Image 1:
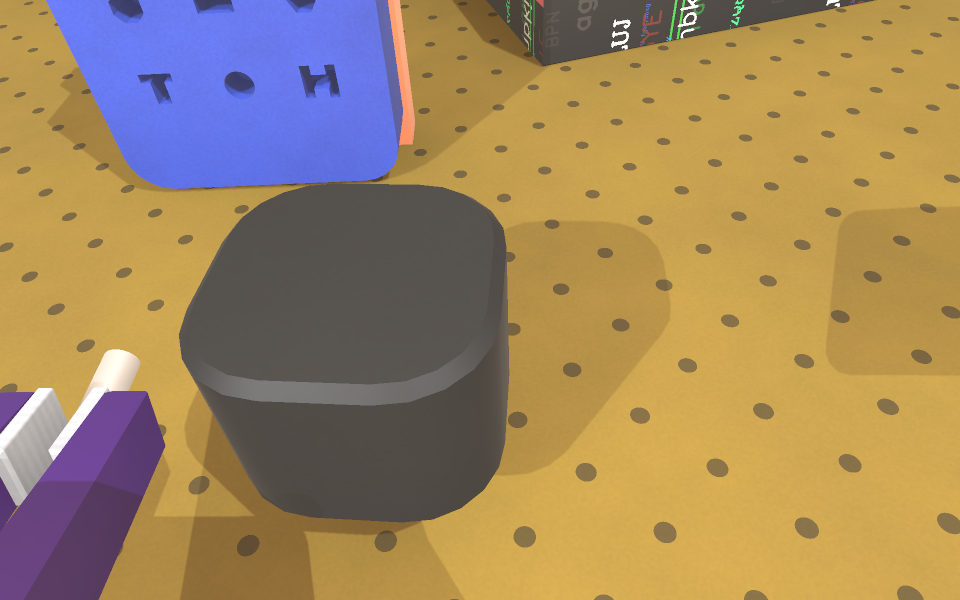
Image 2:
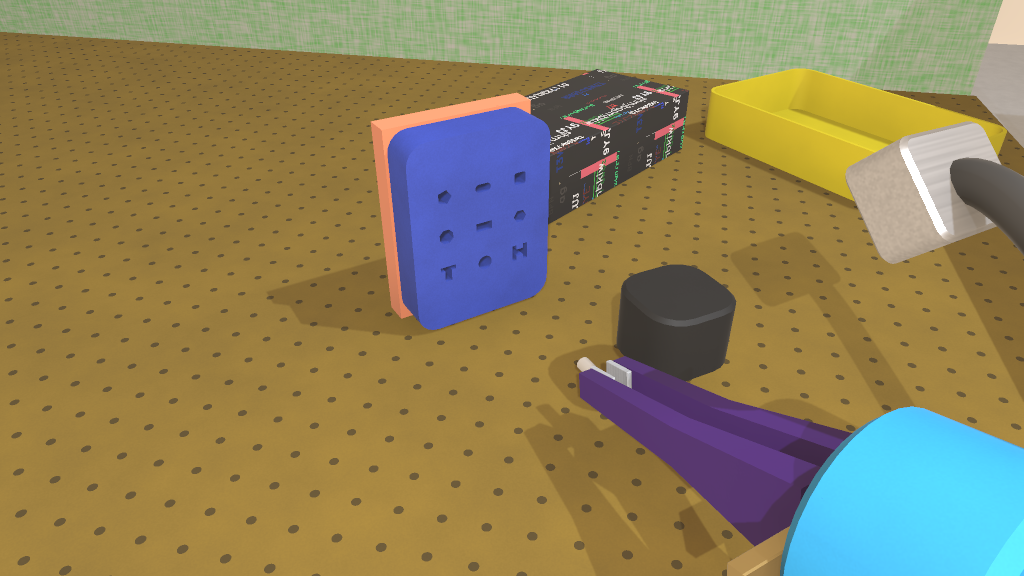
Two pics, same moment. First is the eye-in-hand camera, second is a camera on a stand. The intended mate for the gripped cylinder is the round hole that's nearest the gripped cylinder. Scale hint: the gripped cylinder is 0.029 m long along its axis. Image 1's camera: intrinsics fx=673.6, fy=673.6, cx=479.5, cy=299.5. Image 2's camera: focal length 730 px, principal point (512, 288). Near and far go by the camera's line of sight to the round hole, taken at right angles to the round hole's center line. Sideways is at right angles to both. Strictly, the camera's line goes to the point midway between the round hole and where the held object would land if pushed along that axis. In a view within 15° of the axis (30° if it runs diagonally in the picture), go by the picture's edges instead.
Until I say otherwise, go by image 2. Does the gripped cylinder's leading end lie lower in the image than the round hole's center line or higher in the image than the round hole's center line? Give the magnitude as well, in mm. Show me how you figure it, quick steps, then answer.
Leading end at (582, 362), round hole at (485, 262)
Gap along the axis ≈ 87.2 mm
Pushed straight in, it lands at (483, 272)
Its miss has a component of 8.9 px down in the image
Scale that way ≈ 1.94 px/mm
Offset = 8.9 / 1.94 = 4.6 mm
Answer: lower, 4.6 mm
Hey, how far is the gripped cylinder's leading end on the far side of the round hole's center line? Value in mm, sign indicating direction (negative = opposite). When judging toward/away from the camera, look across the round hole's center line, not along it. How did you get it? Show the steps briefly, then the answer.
Image 2: leading end at (582, 362), round hole at (485, 262)
Image 1: leading end at (122, 359), round hole at (239, 85)
Let g be the gap along the axis, d the offset away from image 2's camera, and s the offset downward in image 2
s ≈ 4.6 mm
In image 2 it looks 60.1 mm out along the axis: 0.66 g + 0.75 d - 0.01 s = 60.1
In image 1 it looks 2.4 mm across the axis (right is positive): 0.97 d - 0.24 s = 2.4
Solving: g = 87.0 mm, d = 3.6 mm
Answer: 3.6
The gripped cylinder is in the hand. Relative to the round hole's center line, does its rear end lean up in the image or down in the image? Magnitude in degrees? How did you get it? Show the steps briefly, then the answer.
Leading end at (582, 362)
10 mm back along its center line: (596, 376)
If it were straight, that would be at (596, 375)
The difference has a component of 1.0 px down in the image
At about 2.37 px/mm, that's 1.0 / 2.37 = 0.4 mm
Its rear end leans asin(0.4 / 10) = 2° that way, so its leading end points up in the image
Answer: down, 2°
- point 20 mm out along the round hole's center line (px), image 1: (219, 126)
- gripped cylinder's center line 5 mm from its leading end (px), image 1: (111, 383)
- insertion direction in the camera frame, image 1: [-0.01, -0.71, 0.70]
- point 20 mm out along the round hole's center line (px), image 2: (505, 280)
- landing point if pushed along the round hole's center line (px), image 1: (241, 105)
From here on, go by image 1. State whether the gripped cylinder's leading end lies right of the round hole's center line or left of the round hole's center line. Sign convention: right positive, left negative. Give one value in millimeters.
2.4
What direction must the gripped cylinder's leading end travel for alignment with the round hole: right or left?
left
